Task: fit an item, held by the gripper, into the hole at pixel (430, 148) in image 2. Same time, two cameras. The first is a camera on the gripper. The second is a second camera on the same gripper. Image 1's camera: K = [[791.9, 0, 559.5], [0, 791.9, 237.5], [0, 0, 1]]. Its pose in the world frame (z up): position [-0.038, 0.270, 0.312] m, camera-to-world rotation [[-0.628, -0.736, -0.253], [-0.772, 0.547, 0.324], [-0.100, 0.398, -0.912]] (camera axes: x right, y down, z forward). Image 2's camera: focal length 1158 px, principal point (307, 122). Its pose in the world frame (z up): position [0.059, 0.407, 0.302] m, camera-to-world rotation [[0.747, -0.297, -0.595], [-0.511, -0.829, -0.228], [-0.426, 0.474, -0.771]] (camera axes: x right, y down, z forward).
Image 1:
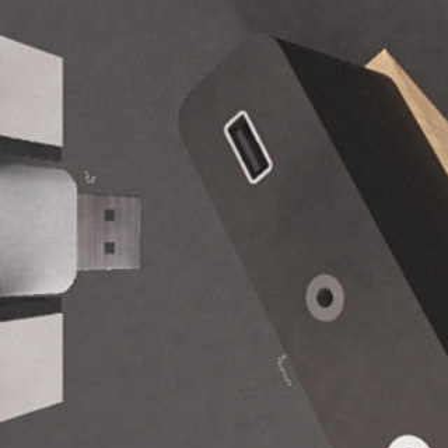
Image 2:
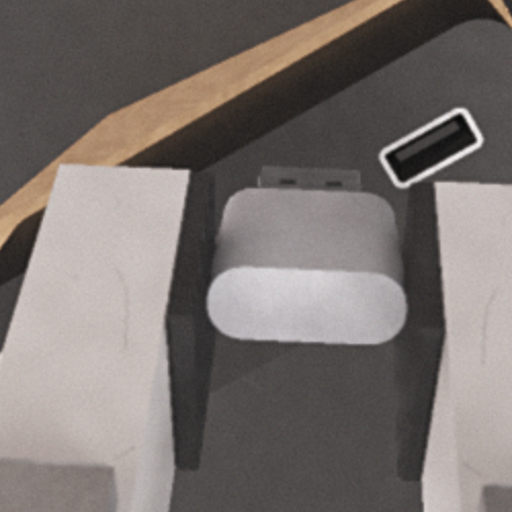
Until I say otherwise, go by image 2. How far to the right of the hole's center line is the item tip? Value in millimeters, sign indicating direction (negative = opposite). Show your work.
Tip at (310, 185), hole at (430, 148)
Gap along the axis ≈ 24.0 mm
Pushed straight in, it lands at (311, 130)
Its miss has a component of 115.3 px to the left
Scale that way ≈ 7.1 px/mm
Offset = 115.3 / 7.1 = 16.2 mm
Answer: -16.2
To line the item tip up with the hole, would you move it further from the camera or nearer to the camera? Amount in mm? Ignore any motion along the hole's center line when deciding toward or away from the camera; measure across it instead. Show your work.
Image 2: tip at (310, 185), hole at (430, 148)
Image 1: tip at (131, 232), hole at (248, 147)
Let g be the gap along the axis, d the offset away from image 2's camera, and s the offset to the right in image 2
s ≈ -16.2 mm
In image 2 it looks 0.0 mm out along the axis: 0.31 g + 0.94 d + 0.15 s = 0.0
In image 1 it looks 16.4 mm out along the axis: 0.71 g - 0.66 d + 0.25 s = 16.4
Solving: g = 23.9 mm, d = -5.3 mm
Answer: 5.3 mm further
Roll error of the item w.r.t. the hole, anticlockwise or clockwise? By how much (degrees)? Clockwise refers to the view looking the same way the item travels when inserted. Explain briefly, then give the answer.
Across its tip, its midline runs from (260, 182) to (359, 187)
Matched to the hole, that would run from (267, 208) to (353, 161)
So it's rolled about 33° clockwise
Answer: 33 degrees clockwise
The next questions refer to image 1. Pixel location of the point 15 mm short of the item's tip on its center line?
(42, 230)
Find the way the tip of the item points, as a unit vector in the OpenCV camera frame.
[0.39, 0.01, 0.92]
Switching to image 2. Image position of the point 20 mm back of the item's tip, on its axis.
(308, 247)
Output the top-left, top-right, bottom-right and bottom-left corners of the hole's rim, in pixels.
(382, 154), (461, 110), (479, 141), (400, 185)
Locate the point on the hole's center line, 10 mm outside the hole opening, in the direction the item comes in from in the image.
(437, 170)
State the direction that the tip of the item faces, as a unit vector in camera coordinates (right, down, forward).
[0.01, -0.27, 0.96]
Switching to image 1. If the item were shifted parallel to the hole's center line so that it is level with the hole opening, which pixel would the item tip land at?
(240, 234)
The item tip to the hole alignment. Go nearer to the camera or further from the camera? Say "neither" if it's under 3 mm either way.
neither
